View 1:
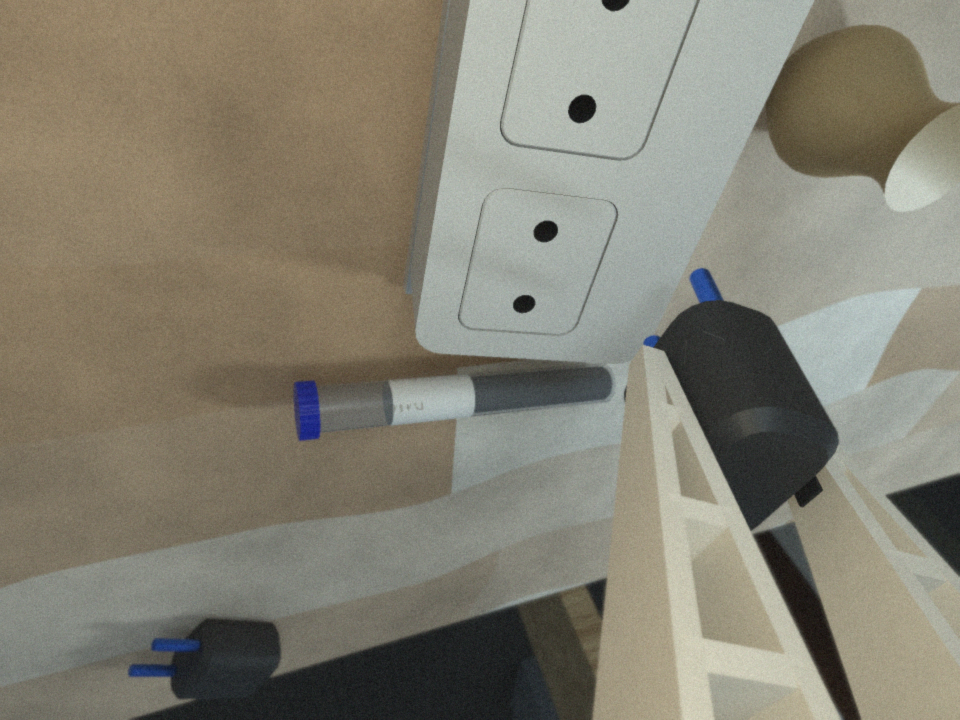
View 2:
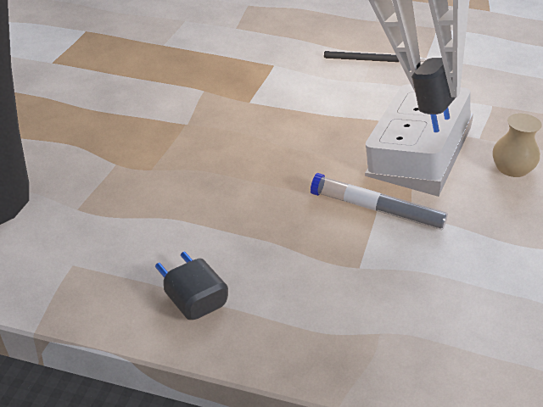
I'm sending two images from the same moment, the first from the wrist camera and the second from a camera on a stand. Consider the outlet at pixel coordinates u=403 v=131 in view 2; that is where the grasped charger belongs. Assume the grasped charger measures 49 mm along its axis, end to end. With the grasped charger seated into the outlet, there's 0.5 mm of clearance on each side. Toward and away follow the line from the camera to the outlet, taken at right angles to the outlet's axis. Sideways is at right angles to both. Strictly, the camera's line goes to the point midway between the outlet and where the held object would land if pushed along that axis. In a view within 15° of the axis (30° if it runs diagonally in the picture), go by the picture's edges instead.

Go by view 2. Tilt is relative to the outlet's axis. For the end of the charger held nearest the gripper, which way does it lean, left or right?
left
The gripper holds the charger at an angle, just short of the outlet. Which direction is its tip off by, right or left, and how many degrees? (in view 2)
Right, 7.3 degrees
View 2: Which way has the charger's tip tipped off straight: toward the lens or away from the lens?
Toward the lens, by 2.4°.
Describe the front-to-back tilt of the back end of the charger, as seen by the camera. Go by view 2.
Leaning away from the camera
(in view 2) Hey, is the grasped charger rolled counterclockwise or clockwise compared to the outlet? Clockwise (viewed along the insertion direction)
Clockwise
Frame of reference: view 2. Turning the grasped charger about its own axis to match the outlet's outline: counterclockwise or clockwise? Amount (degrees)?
Counterclockwise, 9.6°
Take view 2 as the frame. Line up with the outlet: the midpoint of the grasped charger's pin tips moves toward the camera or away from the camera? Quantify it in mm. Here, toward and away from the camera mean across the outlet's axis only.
Away, 10 mm
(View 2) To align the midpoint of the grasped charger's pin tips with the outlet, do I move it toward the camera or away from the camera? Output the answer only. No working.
Away
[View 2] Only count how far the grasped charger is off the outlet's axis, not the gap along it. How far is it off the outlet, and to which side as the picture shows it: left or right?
29 mm to the right
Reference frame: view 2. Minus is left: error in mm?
29 mm
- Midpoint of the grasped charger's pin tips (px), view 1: (674, 309)
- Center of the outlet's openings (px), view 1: (534, 269)
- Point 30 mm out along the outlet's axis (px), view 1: (566, 361)
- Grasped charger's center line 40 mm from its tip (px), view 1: (728, 448)
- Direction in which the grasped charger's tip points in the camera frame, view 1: [0.00, -0.65, 0.76]
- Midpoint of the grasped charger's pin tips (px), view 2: (442, 125)
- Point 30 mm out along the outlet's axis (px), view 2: (400, 97)
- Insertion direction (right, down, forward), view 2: [0.15, 0.81, 0.57]
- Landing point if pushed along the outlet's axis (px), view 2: (442, 136)
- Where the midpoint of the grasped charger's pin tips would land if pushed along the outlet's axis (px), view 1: (660, 284)
